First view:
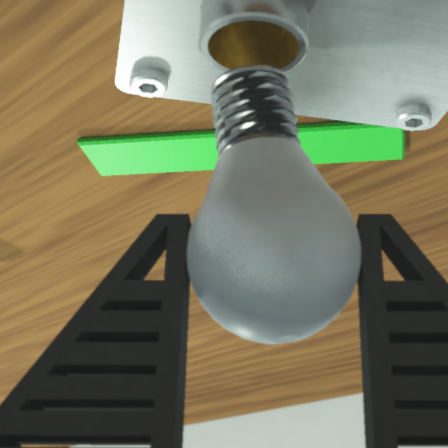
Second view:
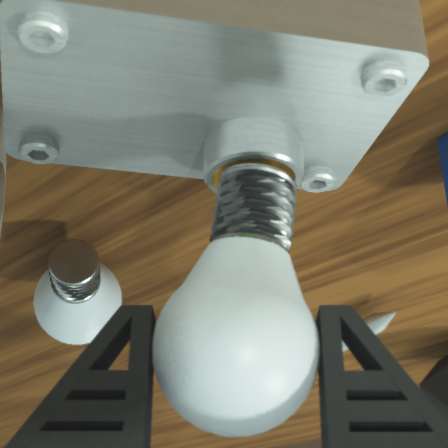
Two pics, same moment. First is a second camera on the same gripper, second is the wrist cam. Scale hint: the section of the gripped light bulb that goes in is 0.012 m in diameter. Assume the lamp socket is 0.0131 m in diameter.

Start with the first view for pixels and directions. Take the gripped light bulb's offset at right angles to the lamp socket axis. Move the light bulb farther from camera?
No
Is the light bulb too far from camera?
Yes
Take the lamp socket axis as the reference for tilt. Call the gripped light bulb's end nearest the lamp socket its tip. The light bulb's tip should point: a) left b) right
b
